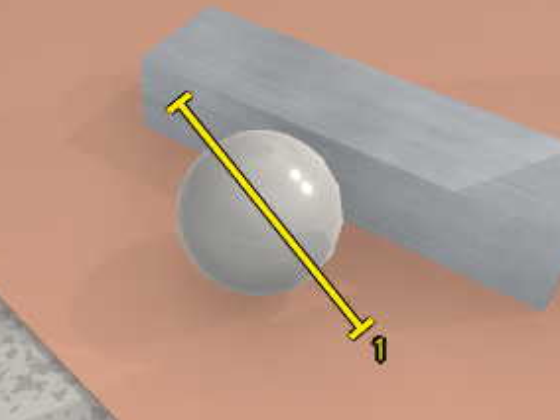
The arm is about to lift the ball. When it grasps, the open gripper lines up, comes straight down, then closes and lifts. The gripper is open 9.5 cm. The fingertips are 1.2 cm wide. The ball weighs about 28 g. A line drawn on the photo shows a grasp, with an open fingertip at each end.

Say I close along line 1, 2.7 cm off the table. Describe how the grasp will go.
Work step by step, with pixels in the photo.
Open fingertips: [179, 102] and [361, 328]
Way in: clear.
The fingers overlap it by 1.8 cm from their tips.
Width at the pads: 4.2 cm
Once gripped, the pads press on it about 10° from head-on.
Weight: about 28 g
Center of mass: [259, 213], 0.1 cm horizontally from the middle of where it's gripped
The pads can hold that.
Answer: It's held firmly, and lifts cleanly.
